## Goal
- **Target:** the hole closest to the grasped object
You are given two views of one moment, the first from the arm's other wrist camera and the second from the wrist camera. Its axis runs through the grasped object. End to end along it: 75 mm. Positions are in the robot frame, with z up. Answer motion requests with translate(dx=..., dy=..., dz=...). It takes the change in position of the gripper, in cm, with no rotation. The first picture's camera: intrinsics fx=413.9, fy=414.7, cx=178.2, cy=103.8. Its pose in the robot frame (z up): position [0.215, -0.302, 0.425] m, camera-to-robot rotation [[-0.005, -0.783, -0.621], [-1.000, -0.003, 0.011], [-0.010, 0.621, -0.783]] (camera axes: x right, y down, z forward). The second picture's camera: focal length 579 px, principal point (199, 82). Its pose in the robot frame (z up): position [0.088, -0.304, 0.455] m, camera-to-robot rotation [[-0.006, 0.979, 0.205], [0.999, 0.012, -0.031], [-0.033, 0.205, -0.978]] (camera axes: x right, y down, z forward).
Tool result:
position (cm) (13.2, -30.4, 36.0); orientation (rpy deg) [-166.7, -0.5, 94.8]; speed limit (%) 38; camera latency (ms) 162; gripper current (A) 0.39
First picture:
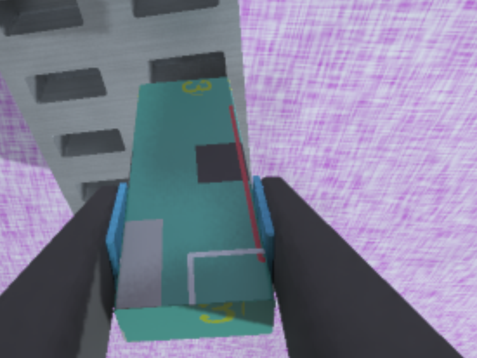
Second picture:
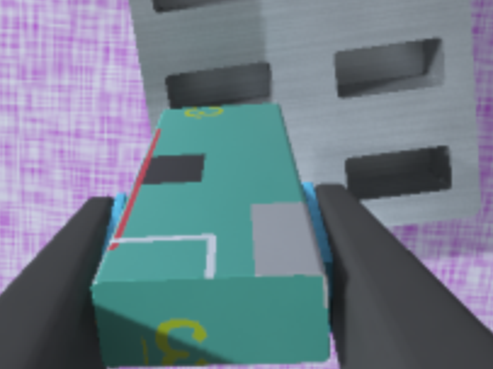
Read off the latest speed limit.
38%

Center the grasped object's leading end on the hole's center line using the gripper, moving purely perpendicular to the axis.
translate(dx=-0.5, dy=-0.1, dz=0.0)

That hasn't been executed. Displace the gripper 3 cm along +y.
translate(dx=0.0, dy=3.0, dz=0.0)
